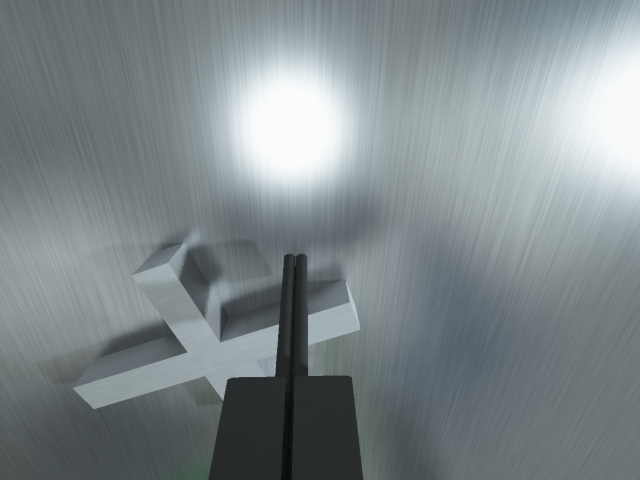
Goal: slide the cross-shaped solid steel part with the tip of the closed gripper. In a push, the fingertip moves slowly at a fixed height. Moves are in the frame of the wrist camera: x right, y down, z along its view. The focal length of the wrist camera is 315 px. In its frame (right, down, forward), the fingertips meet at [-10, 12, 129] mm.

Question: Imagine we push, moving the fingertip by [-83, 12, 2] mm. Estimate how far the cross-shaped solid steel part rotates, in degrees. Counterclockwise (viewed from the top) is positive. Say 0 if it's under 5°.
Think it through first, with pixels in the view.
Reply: The push goes from [296, 269] to [96, 296].
In the view, it goes mostly left.
The center of mass is at [217, 345]. Projected to the push's height, it's at [215, 349].
The push's line passes above the center of mass.
Pushing left, above the center of mass, turns it counterclockwise.
Answer: 37

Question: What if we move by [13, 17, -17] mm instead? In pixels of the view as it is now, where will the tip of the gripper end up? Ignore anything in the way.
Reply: [330, 322]

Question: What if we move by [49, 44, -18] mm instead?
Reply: [431, 400]

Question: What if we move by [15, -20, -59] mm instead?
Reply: [342, 205]
